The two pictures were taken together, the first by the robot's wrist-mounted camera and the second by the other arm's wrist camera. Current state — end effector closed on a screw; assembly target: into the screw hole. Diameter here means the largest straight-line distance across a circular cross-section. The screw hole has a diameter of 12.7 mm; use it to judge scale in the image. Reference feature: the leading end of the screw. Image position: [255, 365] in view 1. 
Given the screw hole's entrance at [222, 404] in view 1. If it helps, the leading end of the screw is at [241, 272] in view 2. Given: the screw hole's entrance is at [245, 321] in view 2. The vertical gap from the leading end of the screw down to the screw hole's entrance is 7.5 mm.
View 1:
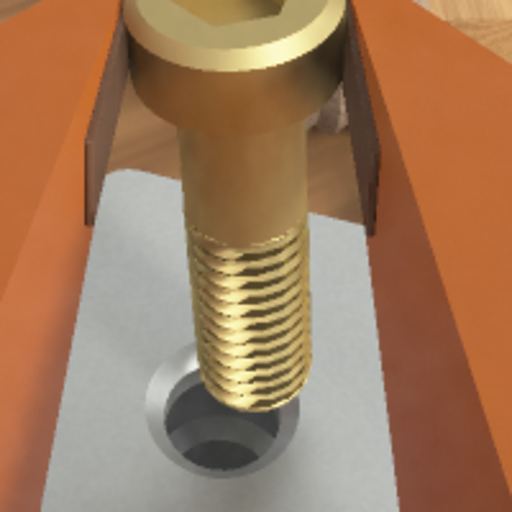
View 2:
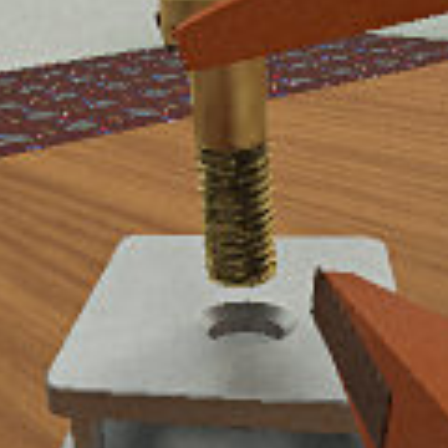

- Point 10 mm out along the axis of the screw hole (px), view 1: [224, 349]
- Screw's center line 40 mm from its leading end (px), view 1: [237, 67]
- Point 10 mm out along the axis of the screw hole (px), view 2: [245, 266]
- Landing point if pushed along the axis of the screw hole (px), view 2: [242, 313]
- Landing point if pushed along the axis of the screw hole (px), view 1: [253, 406]
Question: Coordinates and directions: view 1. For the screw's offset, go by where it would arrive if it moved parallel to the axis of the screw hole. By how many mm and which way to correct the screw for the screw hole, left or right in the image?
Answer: 3.3 mm left
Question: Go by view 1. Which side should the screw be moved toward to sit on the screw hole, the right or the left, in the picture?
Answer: left
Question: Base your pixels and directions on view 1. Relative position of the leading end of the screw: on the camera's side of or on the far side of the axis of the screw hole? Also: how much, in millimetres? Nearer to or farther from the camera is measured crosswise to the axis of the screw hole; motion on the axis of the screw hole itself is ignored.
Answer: 0.0 mm
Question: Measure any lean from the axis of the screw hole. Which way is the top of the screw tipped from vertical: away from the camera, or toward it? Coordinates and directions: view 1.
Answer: away
